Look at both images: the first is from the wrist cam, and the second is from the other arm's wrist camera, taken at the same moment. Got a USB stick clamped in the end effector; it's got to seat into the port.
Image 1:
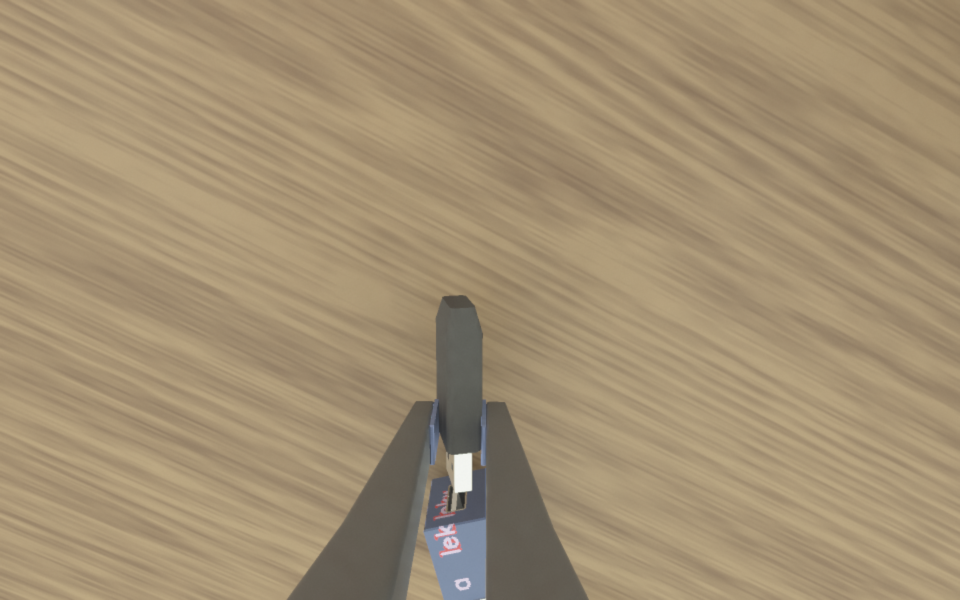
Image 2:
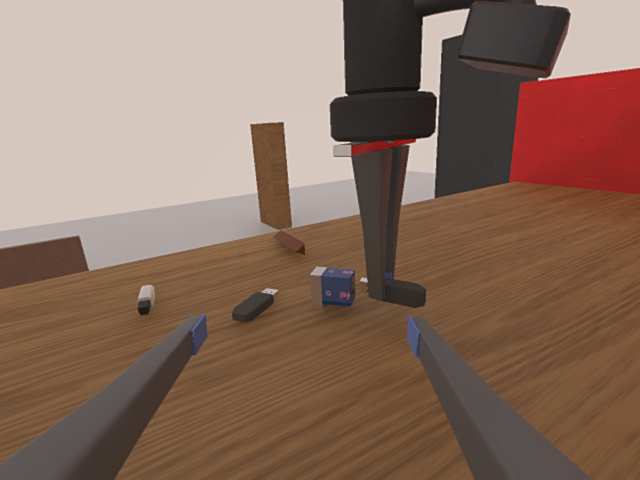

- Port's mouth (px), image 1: [456, 496]
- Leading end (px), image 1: [458, 479]
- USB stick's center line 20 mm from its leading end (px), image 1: [458, 409]
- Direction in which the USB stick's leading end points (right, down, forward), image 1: [-0.01, 0.97, 0.24]
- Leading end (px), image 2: [361, 285]
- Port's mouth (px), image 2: [352, 288]
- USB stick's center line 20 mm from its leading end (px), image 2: [386, 290]
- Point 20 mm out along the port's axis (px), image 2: [378, 290]
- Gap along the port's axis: 7.5 mm
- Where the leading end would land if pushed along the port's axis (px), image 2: [352, 284]
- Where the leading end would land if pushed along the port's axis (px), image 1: [465, 504]

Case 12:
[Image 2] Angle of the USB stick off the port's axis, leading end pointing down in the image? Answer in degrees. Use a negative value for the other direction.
-6

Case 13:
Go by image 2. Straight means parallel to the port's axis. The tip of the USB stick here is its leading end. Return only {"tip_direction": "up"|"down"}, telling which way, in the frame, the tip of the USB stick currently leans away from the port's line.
{"tip_direction": "up"}

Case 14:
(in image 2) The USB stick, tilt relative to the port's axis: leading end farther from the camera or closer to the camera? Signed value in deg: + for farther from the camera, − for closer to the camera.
12

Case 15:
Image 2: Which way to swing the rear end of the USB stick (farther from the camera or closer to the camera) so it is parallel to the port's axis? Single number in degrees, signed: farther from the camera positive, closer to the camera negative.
12

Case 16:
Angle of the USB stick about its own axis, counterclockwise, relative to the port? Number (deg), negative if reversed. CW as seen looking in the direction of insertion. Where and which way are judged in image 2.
14

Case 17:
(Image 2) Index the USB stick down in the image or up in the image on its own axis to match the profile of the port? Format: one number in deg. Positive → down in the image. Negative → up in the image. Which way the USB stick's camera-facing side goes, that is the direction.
-14

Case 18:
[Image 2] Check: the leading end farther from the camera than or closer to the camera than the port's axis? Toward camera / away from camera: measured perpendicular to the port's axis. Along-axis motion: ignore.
Closer

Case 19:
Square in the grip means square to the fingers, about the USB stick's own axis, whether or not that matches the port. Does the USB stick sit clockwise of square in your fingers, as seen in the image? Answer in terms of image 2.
No

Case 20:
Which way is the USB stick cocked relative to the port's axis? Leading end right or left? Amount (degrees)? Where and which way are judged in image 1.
13 degrees left
